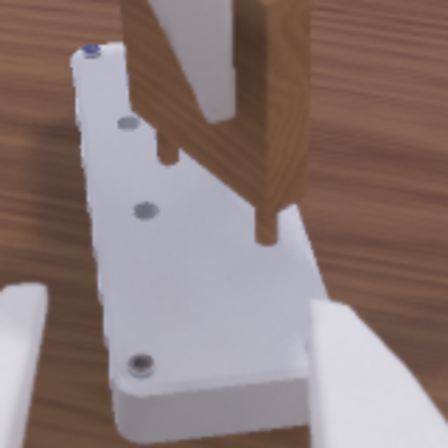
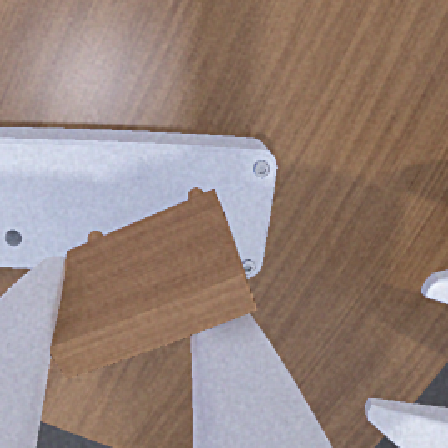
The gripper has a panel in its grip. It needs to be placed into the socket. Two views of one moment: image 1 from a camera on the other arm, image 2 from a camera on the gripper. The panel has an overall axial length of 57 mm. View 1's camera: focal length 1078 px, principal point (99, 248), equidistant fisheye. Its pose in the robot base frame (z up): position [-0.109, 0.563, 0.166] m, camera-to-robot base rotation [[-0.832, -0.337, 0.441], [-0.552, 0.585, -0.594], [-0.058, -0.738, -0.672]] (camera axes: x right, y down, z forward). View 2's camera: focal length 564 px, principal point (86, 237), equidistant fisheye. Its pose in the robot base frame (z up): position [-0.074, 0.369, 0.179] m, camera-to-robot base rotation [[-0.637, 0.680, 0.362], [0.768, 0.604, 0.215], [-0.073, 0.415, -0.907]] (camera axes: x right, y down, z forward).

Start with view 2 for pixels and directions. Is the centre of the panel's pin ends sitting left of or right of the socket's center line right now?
Right
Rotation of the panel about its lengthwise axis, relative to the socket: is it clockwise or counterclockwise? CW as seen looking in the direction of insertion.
Counterclockwise
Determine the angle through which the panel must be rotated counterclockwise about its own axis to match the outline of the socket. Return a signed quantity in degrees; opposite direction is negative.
-28
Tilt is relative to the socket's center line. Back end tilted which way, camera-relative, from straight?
Away from the camera.
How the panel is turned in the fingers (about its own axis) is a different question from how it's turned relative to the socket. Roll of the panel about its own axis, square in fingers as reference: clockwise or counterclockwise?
Counterclockwise
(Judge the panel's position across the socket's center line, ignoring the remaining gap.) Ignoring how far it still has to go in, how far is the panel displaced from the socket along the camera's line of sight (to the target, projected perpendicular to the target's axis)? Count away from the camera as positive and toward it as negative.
-16 mm
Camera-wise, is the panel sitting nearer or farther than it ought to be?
nearer
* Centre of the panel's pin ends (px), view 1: (215, 198)
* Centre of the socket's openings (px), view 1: (136, 164)
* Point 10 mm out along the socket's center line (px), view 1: (135, 129)
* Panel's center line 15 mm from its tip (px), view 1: (213, 140)
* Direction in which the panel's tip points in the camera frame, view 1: [0.10, 0.73, 0.67]
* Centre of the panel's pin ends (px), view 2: (145, 215)
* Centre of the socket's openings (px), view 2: (62, 240)
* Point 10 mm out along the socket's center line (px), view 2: (59, 254)
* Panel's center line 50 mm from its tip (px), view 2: (149, 312)
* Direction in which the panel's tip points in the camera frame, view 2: [0.07, -0.45, 0.89]
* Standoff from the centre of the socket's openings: 9 mm
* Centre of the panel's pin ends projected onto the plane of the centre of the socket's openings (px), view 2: (144, 204)
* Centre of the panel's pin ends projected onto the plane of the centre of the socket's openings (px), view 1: (215, 232)
